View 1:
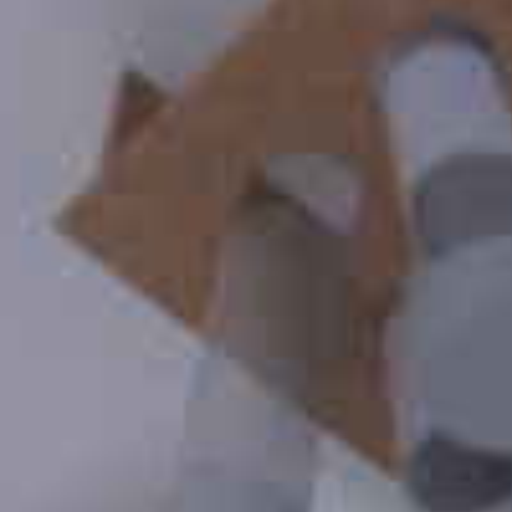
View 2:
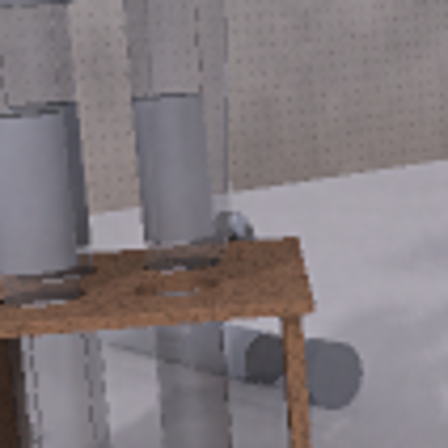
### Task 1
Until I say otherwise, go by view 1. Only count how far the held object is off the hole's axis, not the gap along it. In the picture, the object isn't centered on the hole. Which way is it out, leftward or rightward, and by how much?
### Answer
Leftward, 2.1 mm
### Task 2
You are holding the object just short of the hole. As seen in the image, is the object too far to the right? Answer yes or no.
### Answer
No
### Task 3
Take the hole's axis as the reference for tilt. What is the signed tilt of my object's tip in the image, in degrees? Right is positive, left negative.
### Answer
6°
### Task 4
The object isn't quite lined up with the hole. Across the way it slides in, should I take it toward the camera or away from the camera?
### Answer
toward
